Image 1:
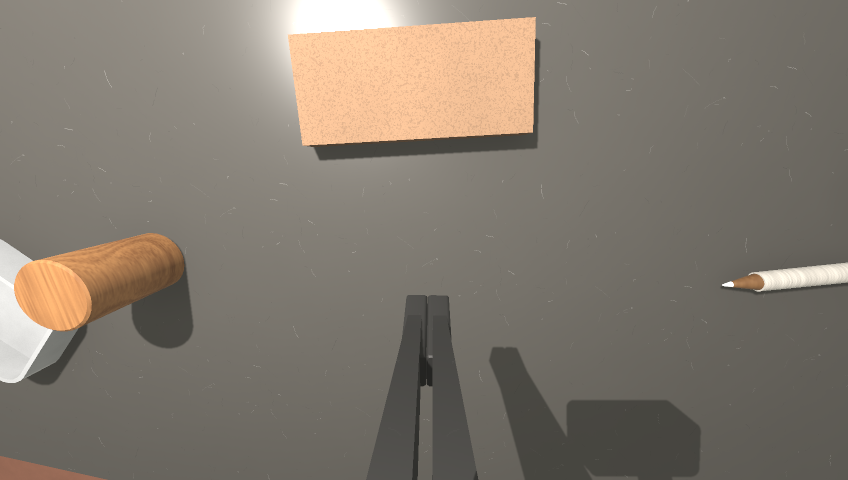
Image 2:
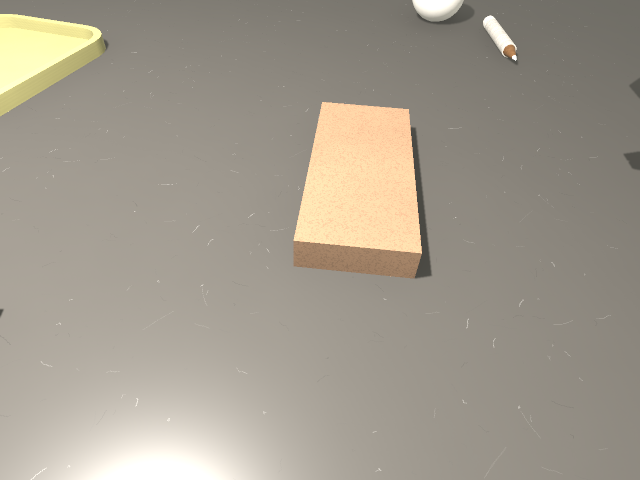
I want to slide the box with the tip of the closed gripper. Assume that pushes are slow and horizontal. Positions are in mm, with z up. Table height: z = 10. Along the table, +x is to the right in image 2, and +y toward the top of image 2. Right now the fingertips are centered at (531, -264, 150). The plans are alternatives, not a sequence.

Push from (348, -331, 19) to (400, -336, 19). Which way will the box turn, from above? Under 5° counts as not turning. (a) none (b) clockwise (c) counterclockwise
c

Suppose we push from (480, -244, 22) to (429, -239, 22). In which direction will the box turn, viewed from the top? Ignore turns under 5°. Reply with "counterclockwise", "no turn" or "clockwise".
counterclockwise

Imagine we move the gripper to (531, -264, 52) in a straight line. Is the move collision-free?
Yes.

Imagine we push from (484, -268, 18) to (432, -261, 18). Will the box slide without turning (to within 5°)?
Yes

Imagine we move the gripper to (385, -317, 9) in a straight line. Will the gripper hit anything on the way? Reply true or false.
true

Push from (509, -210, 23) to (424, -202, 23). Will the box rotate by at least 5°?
Yes

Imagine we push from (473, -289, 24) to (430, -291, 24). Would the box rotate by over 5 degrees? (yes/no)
yes

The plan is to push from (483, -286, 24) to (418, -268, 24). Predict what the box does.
It slides, and turns clockwise by about 10° (seen from above).

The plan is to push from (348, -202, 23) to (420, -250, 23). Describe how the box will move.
It slides, and turns clockwise by about 10° (seen from above).

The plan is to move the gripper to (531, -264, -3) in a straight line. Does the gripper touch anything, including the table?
Yes

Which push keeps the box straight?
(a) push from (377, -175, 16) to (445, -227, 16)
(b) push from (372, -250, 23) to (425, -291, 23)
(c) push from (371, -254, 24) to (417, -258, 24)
(c)

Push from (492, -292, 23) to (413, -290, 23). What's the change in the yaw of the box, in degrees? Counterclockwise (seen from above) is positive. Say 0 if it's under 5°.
-28

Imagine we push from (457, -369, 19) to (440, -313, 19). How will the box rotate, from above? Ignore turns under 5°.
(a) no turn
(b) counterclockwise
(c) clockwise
a

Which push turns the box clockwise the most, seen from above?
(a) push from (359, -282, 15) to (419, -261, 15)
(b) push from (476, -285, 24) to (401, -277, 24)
(b)
